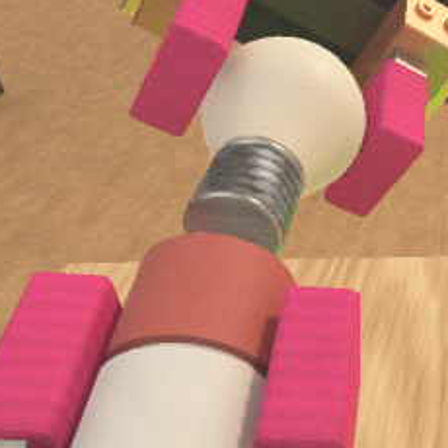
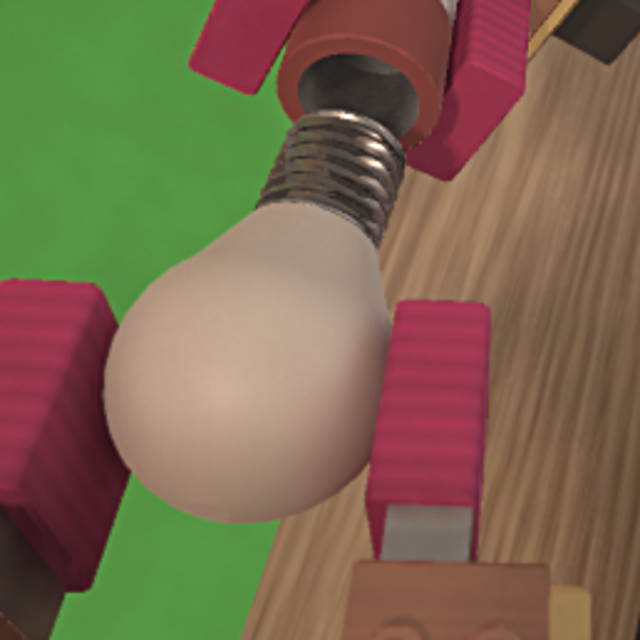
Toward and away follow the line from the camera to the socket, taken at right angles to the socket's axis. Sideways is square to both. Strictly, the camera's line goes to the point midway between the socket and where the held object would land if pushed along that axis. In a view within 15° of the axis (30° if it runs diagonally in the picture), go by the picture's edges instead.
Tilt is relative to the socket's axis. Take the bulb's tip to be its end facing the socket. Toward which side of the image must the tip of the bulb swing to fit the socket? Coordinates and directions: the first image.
Right
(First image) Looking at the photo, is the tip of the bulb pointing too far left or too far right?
It's pointing too far left.
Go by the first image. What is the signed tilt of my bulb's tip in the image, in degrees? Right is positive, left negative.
-6°
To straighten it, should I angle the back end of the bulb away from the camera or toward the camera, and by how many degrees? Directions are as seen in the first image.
Toward the camera, 6 degrees
